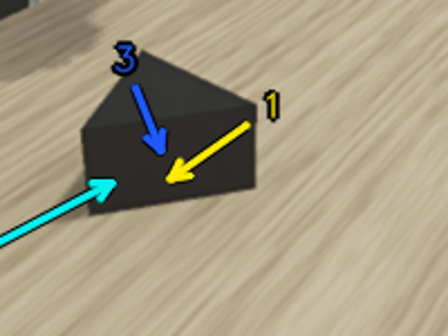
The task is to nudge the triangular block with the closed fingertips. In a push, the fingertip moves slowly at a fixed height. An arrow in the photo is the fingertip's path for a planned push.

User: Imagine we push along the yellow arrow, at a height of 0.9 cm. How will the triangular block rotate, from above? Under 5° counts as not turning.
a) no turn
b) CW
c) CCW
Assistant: b
